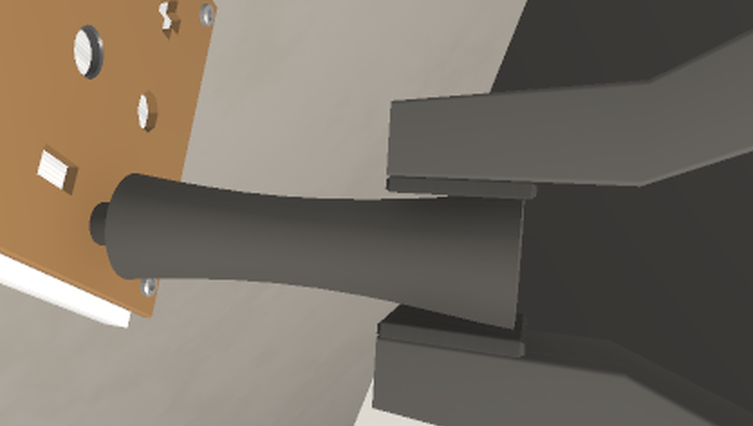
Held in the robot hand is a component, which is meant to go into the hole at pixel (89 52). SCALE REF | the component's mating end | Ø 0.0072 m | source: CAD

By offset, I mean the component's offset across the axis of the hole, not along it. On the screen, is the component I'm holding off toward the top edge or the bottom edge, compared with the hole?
bottom
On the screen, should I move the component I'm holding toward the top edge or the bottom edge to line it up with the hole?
top
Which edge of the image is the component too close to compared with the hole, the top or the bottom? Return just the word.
bottom
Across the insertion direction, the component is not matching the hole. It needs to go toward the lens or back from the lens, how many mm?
Toward the lens, 4.0 mm.
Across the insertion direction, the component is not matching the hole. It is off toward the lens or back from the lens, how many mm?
Back from the lens, 4.0 mm.
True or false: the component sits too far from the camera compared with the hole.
True
